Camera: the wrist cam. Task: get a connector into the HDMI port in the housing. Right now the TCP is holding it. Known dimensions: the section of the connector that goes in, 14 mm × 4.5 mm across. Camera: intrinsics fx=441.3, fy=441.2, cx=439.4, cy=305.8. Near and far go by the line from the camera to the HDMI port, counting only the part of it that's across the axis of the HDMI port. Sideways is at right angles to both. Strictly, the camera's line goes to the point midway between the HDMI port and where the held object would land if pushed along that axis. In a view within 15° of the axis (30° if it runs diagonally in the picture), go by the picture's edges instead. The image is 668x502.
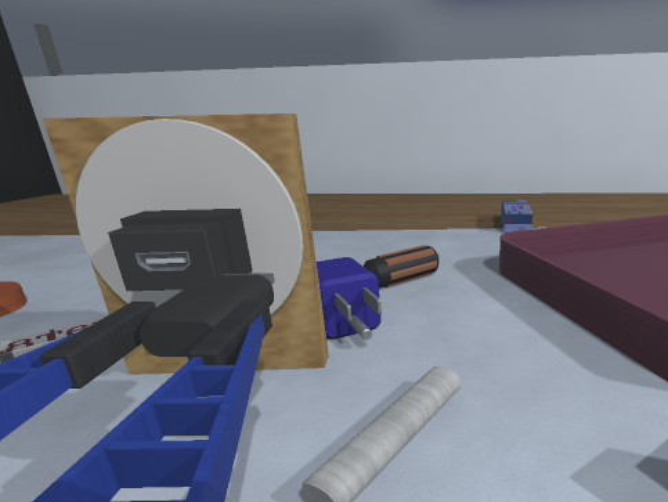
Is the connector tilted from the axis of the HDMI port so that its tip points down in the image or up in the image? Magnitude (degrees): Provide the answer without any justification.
1.2 degrees down
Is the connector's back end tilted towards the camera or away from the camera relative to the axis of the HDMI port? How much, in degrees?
0.9 degrees away
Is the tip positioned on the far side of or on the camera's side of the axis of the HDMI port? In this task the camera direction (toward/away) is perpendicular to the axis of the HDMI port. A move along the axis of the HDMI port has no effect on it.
camera's side
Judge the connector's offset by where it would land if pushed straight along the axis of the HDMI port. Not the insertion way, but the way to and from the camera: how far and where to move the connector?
21 mm farther from the camera
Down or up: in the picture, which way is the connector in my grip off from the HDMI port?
down
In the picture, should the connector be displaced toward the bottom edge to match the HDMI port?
No
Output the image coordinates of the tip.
(250, 280)
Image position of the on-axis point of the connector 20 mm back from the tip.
(218, 307)
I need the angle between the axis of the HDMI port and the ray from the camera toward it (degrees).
33.9
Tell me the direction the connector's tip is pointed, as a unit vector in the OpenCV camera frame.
[-0.01, -0.38, 0.93]
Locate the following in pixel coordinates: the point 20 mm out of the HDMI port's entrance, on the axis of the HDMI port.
(121, 284)
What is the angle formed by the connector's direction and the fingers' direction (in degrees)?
0.0
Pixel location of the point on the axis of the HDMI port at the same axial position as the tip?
(150, 268)
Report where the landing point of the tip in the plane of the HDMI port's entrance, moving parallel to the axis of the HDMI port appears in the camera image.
(258, 273)
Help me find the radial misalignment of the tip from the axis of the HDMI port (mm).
27
